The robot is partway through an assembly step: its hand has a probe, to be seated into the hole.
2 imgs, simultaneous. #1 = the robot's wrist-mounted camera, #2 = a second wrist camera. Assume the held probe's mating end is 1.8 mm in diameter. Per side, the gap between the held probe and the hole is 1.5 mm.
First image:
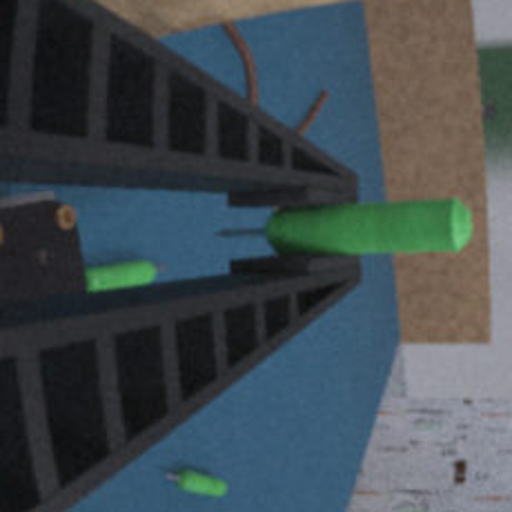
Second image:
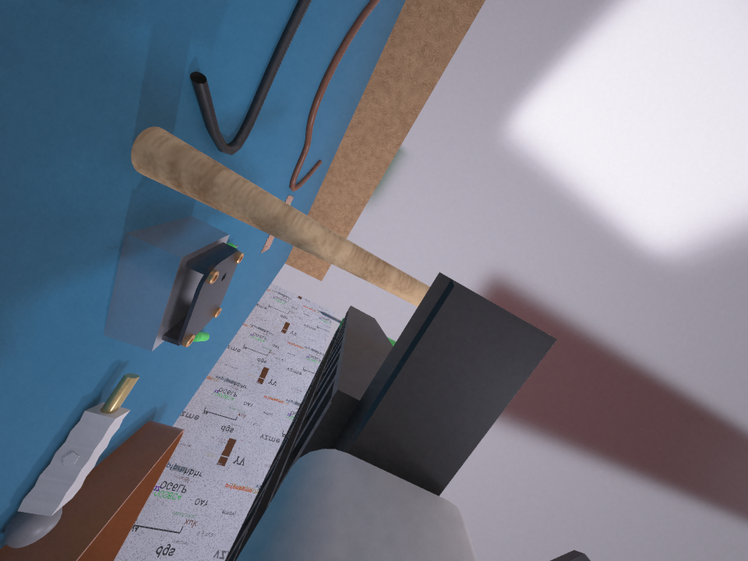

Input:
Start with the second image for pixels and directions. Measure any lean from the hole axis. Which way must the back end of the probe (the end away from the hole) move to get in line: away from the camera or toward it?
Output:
Away from the camera
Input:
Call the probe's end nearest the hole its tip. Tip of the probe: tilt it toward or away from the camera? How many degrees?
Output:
Toward, 7°
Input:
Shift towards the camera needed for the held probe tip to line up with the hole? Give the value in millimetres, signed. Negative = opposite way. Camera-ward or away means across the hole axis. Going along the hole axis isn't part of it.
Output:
-2.9
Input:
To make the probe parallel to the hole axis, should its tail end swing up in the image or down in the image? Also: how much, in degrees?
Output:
Up, 2°
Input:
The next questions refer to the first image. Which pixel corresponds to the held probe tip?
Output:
[214, 233]
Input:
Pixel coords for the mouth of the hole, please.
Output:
[46, 257]
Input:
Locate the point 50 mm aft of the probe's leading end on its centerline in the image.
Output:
[450, 224]
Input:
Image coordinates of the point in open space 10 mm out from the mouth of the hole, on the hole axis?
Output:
[72, 257]
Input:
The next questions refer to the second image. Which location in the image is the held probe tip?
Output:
[319, 311]
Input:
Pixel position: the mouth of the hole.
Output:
[224, 276]
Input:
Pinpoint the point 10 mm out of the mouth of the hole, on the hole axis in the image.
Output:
[242, 285]
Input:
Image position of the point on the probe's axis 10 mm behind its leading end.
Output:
[334, 319]
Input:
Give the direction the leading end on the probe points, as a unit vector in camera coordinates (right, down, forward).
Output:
[-0.87, -0.47, -0.14]
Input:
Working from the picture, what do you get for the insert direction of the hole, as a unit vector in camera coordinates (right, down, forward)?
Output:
[-0.86, -0.45, -0.26]
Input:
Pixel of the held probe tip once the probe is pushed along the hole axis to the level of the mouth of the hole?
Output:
[226, 269]
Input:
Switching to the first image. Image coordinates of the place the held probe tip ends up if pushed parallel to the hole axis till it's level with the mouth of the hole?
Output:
[42, 239]
